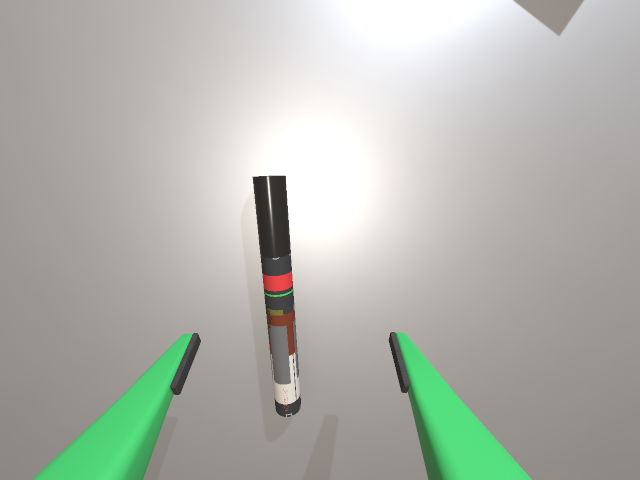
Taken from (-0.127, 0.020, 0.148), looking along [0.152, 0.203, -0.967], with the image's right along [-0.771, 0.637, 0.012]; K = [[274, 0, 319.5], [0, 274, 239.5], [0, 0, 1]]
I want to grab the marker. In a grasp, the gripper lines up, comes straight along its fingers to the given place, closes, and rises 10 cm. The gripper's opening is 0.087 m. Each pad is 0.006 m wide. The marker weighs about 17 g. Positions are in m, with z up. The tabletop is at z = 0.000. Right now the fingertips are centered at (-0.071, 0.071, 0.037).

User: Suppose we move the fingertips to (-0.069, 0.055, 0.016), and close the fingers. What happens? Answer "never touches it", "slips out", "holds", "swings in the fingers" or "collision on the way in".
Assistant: slips out

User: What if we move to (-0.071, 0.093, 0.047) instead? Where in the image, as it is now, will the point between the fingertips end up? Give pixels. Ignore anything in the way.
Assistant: (326, 384)
